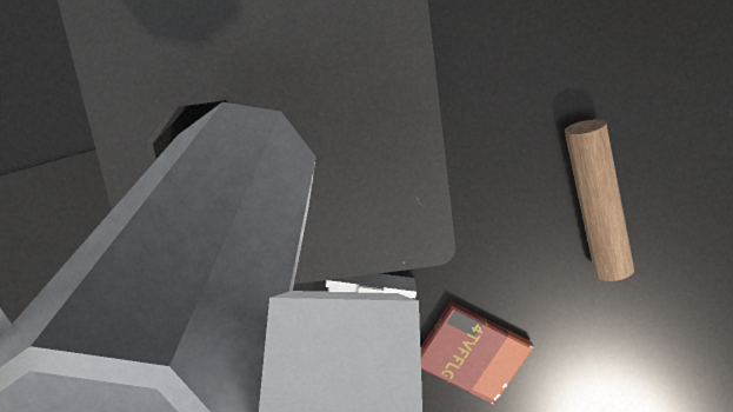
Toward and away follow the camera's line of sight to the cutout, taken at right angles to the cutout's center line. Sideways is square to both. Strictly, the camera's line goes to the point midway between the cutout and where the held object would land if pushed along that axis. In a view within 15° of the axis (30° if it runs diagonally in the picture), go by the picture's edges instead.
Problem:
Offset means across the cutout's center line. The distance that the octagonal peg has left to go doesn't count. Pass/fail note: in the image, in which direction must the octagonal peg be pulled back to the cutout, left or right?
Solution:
Left
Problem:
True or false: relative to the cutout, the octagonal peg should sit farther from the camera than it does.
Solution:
True
